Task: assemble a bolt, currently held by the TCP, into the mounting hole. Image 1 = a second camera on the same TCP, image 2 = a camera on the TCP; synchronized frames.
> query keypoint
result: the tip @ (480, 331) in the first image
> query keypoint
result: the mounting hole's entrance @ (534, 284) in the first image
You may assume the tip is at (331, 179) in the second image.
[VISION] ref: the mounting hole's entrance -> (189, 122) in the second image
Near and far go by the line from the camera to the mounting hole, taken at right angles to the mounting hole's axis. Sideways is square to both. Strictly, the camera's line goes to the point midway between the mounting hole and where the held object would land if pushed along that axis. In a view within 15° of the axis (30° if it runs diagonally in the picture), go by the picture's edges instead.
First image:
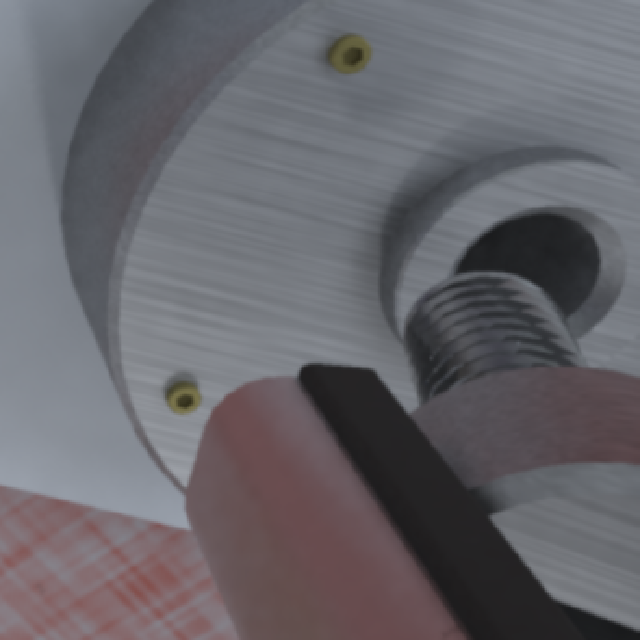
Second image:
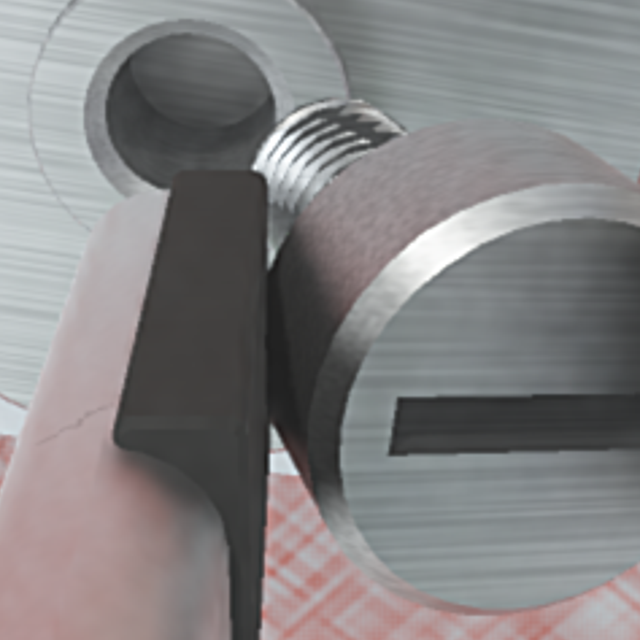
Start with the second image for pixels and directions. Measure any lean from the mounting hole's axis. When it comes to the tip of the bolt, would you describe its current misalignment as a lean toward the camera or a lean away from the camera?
Away
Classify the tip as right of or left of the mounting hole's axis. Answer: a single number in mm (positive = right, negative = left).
14
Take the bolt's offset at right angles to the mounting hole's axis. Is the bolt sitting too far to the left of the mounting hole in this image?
No
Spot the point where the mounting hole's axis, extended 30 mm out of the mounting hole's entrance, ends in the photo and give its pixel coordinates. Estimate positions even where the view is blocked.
(160, 246)
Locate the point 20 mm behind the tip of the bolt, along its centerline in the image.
(402, 259)
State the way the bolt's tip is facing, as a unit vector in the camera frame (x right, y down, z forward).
[-0.27, -0.38, 0.88]
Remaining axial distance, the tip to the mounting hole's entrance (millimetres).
14 mm
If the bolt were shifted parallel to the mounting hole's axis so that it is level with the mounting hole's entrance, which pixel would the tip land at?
(329, 125)
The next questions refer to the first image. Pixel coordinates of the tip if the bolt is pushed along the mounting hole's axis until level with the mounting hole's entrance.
(420, 270)
